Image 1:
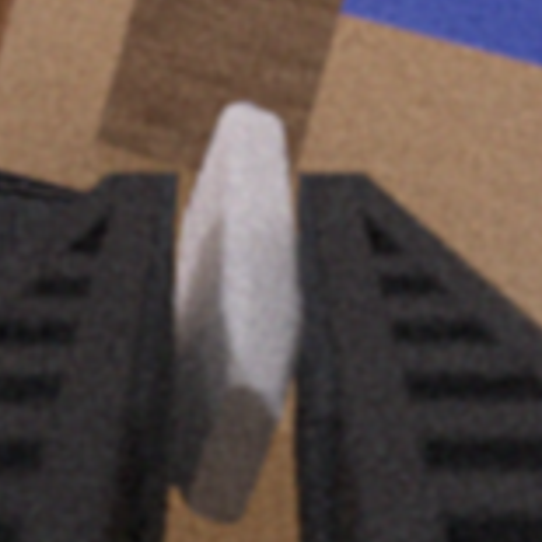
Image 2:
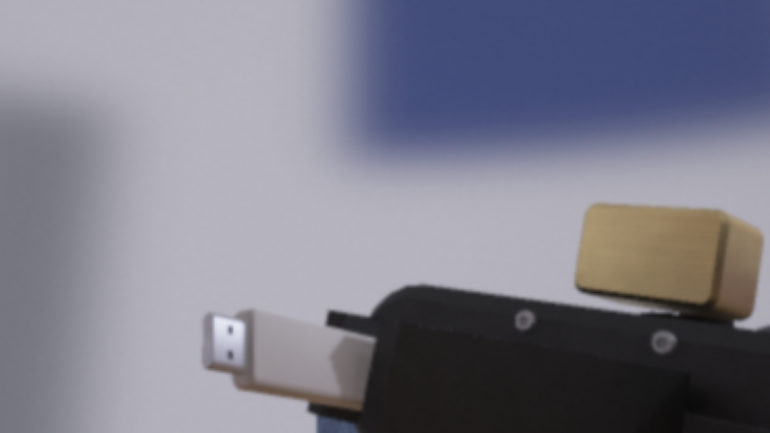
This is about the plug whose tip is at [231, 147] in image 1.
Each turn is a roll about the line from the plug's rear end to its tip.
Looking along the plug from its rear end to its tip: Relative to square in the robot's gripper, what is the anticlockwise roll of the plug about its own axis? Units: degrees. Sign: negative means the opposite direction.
-19
